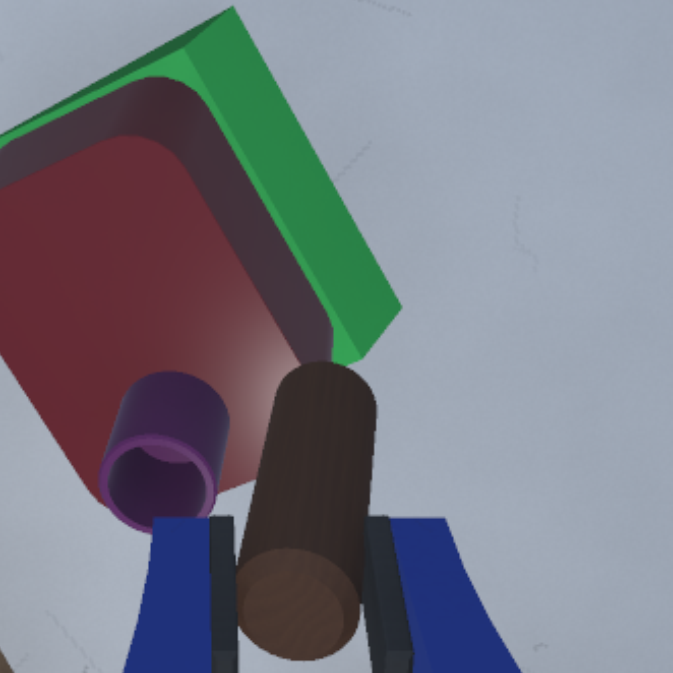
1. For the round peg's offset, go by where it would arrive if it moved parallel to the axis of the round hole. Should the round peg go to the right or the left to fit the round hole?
It should go to the left.
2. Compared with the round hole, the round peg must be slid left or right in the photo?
Left
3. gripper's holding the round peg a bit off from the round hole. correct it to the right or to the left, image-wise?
to the left
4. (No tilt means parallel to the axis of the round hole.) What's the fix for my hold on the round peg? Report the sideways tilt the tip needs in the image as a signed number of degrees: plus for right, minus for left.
-3°
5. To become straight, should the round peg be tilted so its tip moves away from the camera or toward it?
It should be tilted so its tip moves toward the camera.
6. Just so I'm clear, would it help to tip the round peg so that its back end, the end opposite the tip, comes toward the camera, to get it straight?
No
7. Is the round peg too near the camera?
Yes
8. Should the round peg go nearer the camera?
No
